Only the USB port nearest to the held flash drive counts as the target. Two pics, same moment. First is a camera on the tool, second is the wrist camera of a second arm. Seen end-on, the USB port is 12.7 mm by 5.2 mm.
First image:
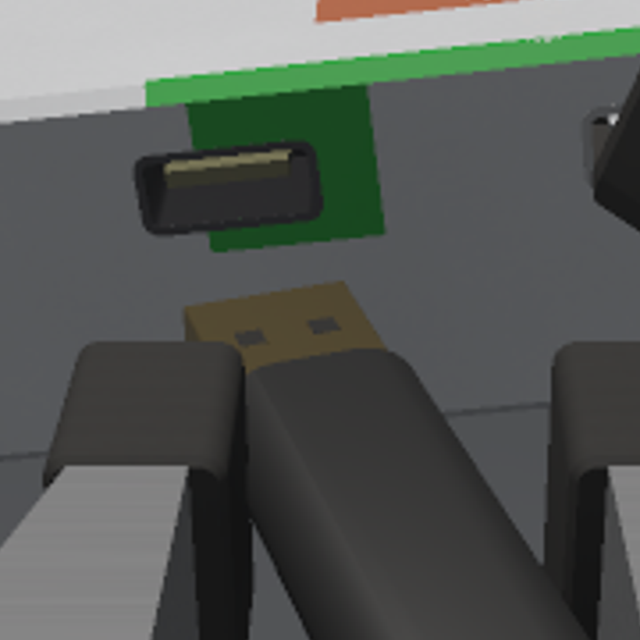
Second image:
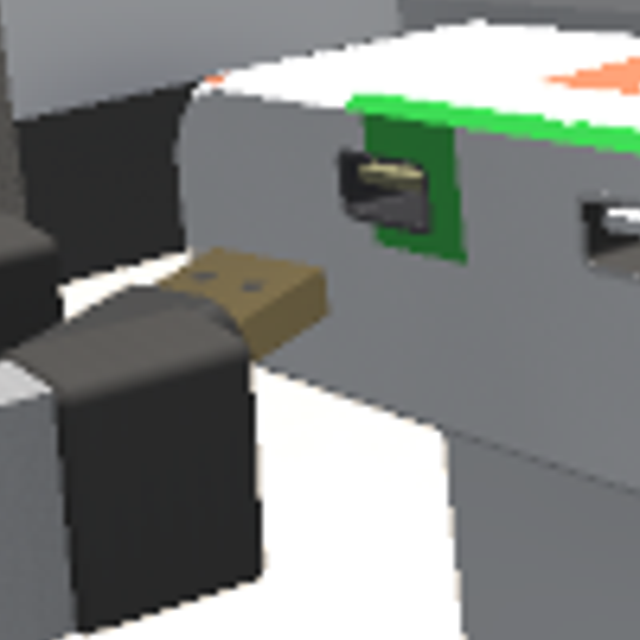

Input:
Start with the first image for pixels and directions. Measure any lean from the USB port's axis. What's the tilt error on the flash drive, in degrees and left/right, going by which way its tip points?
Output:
20° left
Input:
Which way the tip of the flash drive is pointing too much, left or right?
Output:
It points too much to the left.
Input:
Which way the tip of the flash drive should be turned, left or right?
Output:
It should be turned to the right.
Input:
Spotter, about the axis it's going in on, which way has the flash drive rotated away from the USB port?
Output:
Clockwise
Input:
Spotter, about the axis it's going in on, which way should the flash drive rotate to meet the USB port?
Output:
Counterclockwise
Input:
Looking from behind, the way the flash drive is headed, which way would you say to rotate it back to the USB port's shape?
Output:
Counterclockwise.
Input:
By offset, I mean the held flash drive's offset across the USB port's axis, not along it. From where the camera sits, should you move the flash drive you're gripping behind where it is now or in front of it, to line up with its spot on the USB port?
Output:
In front
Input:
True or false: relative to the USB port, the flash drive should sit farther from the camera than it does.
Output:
False
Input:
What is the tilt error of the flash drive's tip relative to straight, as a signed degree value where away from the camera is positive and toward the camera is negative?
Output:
-2°
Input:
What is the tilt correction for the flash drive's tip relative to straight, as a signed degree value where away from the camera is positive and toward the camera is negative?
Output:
+2°
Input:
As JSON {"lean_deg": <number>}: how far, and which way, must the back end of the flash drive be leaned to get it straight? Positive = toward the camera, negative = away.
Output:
{"lean_deg": 2}
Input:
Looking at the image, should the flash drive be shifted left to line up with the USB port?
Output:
Yes
